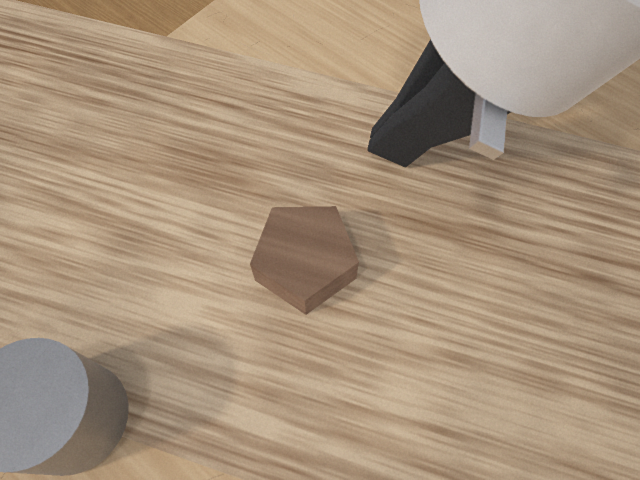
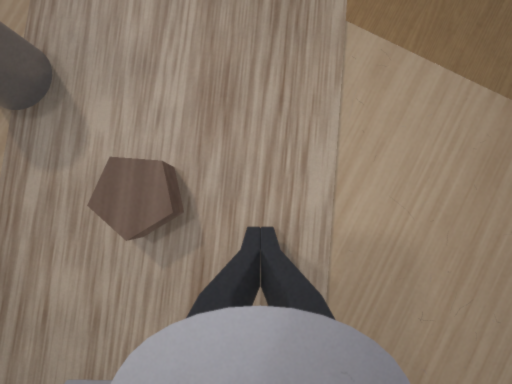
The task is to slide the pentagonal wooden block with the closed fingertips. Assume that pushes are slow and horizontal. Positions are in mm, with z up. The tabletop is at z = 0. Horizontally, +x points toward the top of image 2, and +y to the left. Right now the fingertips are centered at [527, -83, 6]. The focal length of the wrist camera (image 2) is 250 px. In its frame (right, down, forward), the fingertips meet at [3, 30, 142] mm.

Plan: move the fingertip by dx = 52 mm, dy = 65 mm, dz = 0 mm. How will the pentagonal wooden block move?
It slides, and turns counterclockwise by about 40° (seen from above).

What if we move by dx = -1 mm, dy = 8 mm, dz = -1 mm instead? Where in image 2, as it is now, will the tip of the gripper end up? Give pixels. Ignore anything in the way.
[246, 246]

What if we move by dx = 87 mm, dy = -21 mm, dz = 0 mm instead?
[296, 95]
